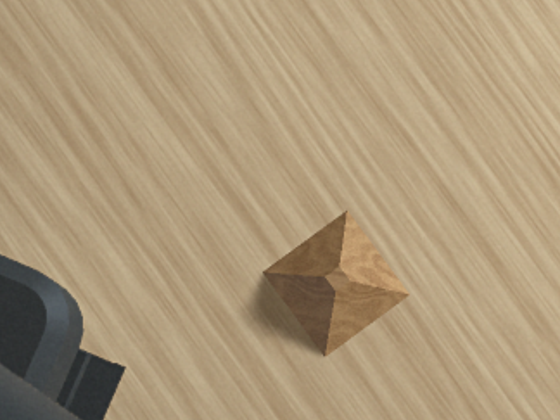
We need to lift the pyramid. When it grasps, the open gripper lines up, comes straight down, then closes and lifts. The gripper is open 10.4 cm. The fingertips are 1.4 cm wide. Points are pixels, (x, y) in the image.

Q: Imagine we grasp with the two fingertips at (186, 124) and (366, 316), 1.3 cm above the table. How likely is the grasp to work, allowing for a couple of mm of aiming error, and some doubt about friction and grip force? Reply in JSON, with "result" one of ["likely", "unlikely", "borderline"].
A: {"result": "unlikely"}
